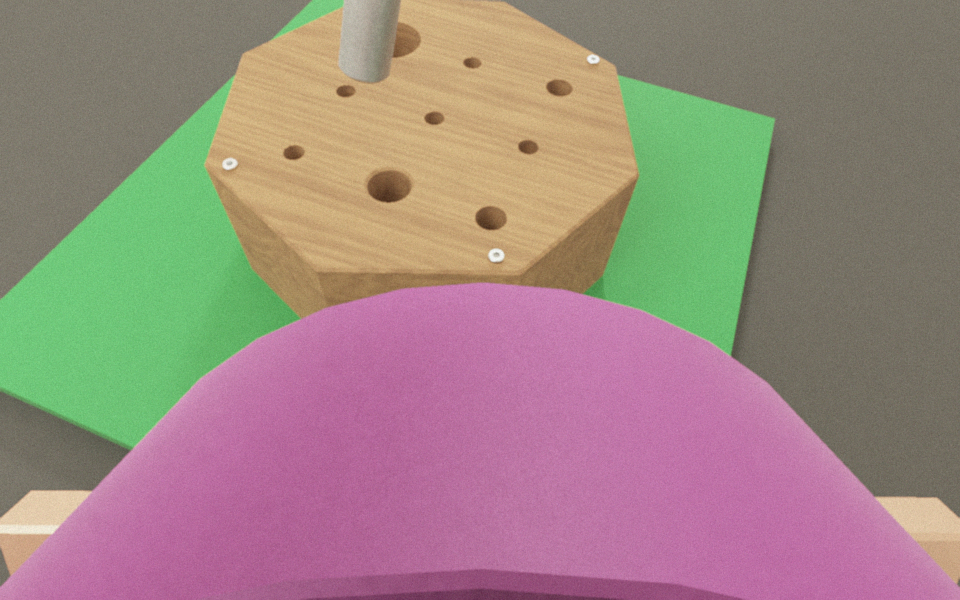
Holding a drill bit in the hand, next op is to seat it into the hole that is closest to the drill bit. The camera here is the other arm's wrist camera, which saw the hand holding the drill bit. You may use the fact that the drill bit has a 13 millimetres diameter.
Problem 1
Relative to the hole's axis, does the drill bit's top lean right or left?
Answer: Right
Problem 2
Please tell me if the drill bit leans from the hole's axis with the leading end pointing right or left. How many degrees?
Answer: 13.7° left
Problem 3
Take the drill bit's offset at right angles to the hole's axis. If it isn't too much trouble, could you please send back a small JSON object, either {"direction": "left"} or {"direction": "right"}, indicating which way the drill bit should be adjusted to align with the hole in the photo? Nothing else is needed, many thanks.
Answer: {"direction": "right"}
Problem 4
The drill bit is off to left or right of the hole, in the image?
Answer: Left
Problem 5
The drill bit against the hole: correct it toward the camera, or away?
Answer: away
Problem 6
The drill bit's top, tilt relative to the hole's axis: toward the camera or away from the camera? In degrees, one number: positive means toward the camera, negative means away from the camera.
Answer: -7.2
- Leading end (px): (363, 73)
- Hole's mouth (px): (389, 184)
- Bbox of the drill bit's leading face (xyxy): [343, 62, 384, 83]
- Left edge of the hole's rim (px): (366, 186)
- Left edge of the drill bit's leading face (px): (343, 69)
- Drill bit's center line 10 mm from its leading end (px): (368, 34)
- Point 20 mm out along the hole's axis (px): (383, 135)
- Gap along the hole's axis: 45 mm
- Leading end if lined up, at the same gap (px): (375, 61)
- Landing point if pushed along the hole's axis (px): (380, 194)
